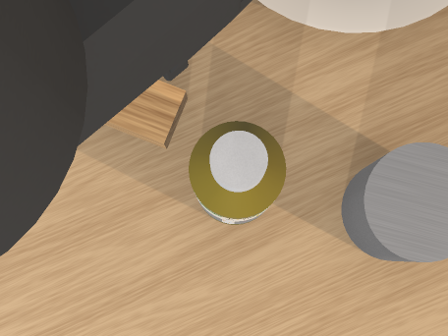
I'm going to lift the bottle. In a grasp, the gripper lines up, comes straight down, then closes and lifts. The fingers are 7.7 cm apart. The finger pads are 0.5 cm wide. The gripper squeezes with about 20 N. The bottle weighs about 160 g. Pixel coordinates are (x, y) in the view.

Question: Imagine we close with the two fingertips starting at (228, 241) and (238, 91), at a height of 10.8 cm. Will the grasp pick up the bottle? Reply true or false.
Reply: true
